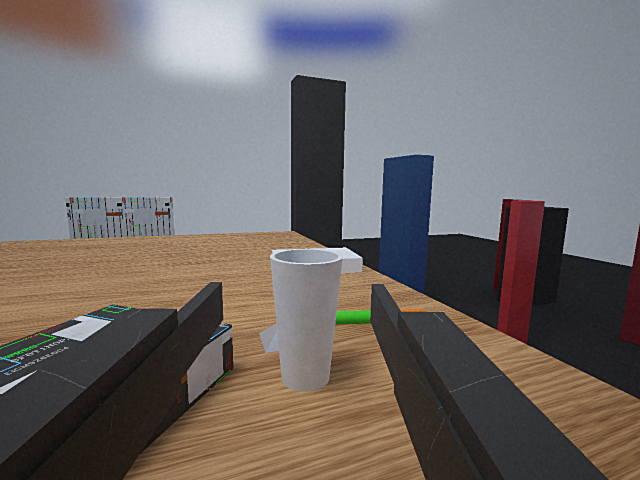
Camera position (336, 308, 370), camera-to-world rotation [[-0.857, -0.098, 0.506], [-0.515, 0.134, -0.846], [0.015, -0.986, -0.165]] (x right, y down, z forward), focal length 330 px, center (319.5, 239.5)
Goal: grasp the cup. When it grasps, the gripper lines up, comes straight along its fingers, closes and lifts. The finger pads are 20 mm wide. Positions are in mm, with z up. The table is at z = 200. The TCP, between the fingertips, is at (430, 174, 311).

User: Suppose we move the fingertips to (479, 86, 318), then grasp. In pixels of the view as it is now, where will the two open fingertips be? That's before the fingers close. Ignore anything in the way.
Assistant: (262, 249) and (355, 250)

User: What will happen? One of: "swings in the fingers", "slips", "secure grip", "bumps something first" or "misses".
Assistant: secure grip
